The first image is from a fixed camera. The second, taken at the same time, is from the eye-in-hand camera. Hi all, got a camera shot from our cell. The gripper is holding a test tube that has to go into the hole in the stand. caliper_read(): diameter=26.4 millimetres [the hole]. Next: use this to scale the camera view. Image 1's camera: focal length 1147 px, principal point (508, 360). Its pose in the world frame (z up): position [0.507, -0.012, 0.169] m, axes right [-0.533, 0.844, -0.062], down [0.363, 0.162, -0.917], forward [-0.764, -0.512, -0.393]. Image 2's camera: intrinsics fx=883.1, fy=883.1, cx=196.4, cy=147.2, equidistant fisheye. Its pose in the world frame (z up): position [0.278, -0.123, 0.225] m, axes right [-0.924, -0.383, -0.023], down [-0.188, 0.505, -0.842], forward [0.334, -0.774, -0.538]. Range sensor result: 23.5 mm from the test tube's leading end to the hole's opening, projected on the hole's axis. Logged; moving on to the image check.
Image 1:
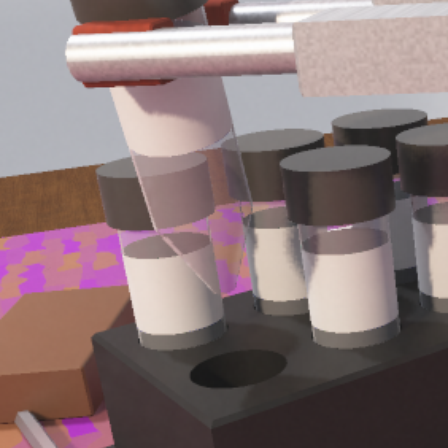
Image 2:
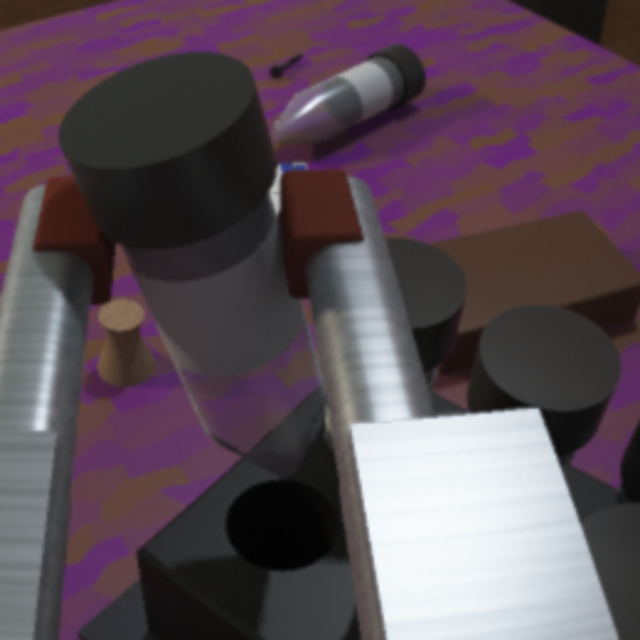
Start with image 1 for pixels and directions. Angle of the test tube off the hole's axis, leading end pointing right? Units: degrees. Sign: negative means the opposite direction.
5

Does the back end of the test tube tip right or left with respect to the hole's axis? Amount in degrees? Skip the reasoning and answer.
Left, 5 degrees

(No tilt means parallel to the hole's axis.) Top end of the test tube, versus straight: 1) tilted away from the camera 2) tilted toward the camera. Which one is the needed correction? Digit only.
1

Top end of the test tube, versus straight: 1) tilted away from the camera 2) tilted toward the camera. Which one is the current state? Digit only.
2
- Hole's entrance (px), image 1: (238, 368)
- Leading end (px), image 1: (224, 287)
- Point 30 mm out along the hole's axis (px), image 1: (221, 264)
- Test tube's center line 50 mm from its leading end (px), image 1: (175, 114)
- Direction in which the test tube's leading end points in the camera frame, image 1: [0.08, 0.79, 0.61]
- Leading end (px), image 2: (285, 464)
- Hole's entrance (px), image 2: (282, 523)
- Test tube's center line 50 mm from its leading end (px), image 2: (226, 304)
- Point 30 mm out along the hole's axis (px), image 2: (288, 446)
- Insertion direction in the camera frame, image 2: [0.02, 0.84, 0.54]
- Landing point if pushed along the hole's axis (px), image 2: (280, 523)
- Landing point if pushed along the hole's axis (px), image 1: (237, 368)
